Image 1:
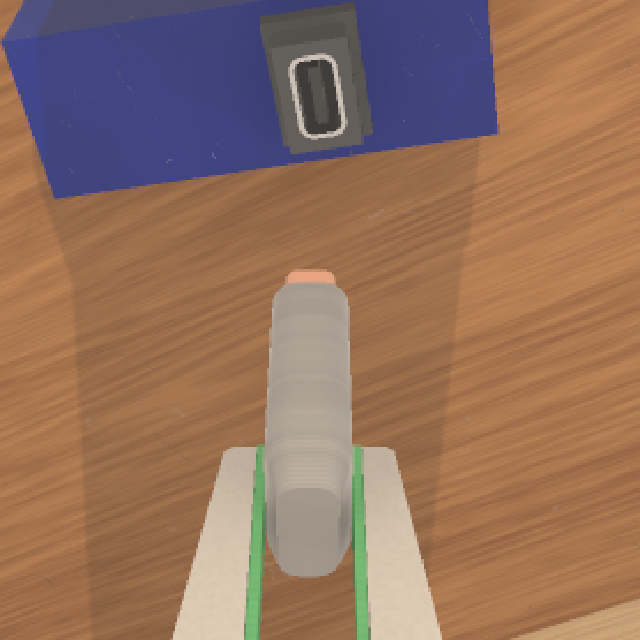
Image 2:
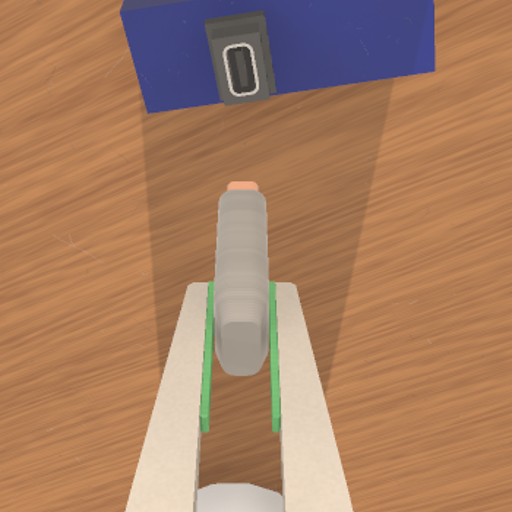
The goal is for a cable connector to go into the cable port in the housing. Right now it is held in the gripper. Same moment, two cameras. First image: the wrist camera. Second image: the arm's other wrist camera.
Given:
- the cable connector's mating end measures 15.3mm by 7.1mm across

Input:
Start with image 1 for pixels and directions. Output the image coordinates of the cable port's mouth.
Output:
[317, 97]
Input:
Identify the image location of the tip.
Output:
[310, 312]
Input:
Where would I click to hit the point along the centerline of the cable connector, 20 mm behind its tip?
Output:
[309, 397]
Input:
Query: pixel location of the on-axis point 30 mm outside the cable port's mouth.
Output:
[317, 169]
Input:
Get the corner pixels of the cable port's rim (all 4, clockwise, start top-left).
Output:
[292, 63], [330, 57], [342, 130], [305, 135]
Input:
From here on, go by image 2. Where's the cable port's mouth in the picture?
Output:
[241, 70]
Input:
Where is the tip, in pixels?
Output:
[242, 207]
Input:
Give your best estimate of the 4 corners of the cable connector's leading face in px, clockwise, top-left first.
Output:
[227, 180], [258, 180], [257, 233], [228, 233]
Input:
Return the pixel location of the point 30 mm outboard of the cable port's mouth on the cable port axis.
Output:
[240, 116]
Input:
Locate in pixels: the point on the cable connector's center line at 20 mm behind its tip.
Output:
[242, 261]
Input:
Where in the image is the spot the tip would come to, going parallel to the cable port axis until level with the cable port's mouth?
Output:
[244, 69]
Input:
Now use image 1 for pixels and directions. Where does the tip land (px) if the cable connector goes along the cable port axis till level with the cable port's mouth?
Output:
[313, 98]
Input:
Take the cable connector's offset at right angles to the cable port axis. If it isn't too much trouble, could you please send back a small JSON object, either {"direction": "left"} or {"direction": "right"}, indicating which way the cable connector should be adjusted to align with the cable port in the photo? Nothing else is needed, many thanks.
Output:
{"direction": "right"}
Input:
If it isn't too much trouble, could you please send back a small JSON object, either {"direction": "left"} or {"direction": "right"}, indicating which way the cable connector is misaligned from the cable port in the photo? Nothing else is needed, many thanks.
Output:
{"direction": "left"}
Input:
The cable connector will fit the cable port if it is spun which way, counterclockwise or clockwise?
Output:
counterclockwise
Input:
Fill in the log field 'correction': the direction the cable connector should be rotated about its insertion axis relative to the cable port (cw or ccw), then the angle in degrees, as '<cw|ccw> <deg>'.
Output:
ccw 9
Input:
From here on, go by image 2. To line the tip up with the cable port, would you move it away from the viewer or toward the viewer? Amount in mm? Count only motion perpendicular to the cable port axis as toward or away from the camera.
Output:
0 mm
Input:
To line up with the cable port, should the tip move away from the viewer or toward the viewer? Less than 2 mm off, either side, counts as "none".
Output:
none
